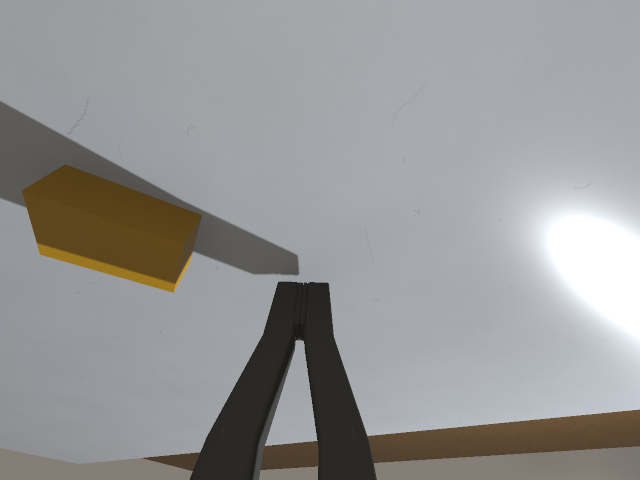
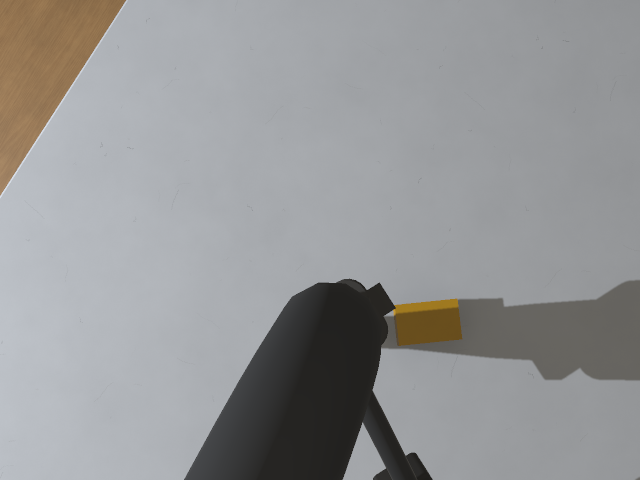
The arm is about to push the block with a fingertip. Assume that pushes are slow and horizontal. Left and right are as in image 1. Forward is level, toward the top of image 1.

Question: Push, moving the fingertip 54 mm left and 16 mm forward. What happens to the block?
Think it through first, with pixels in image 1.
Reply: The push goes from (303, 291) to (175, 265).
In image 1, it goes mostly left.
The center of mass is at (124, 234).
The push's line passes below the center of mass.
Pushing left, below the center of mass, turns it clockwise.
Answer: It slides, and turns clockwise by about 15° (seen from above).
